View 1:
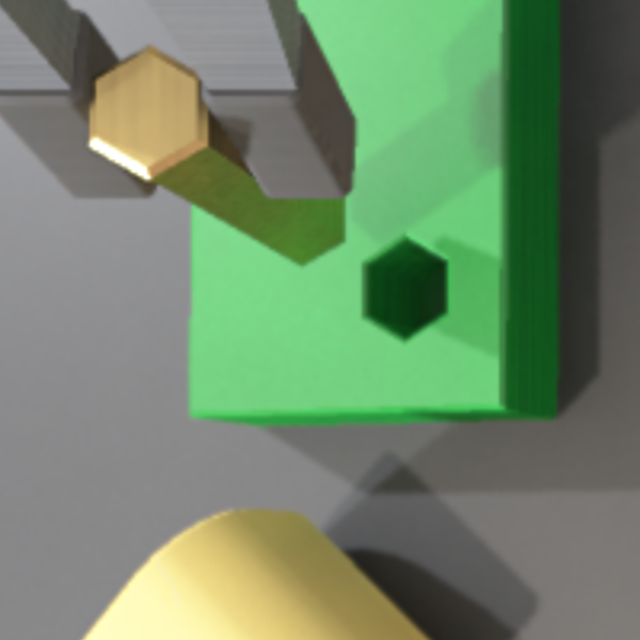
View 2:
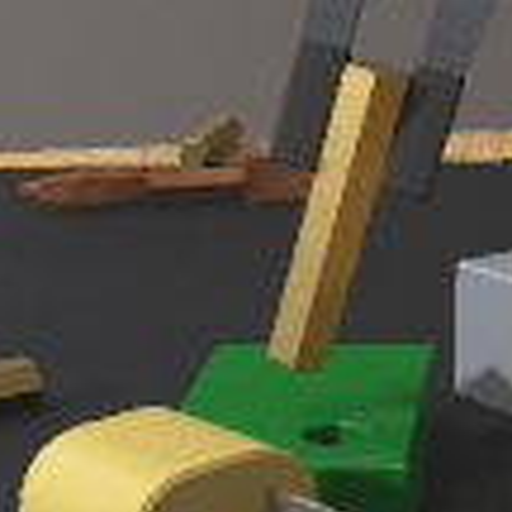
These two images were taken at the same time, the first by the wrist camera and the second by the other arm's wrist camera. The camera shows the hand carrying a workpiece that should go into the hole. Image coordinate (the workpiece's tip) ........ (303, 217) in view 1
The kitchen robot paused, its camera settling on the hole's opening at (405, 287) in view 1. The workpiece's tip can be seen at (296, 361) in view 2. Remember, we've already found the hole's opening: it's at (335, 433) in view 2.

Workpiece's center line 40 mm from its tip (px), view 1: (157, 117)
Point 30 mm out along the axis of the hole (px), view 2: (333, 223)
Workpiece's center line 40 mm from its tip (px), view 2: (374, 85)
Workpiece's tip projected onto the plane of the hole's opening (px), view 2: (298, 420)
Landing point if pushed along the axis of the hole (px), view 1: (351, 234)
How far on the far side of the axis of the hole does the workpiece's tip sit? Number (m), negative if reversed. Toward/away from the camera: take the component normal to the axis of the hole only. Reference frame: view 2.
0.0064
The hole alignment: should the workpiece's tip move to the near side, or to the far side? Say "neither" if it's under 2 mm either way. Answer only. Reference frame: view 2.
Near side
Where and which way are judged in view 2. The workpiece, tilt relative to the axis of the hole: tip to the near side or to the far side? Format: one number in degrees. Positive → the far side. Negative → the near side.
3.0
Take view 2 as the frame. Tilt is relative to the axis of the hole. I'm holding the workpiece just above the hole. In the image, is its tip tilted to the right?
No
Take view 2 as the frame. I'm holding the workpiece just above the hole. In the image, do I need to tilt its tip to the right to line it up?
Yes
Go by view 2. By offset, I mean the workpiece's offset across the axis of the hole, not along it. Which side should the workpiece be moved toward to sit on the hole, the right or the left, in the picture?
right
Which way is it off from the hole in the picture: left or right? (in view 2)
Left
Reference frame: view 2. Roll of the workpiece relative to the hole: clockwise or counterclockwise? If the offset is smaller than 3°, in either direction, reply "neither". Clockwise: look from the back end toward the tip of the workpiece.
neither
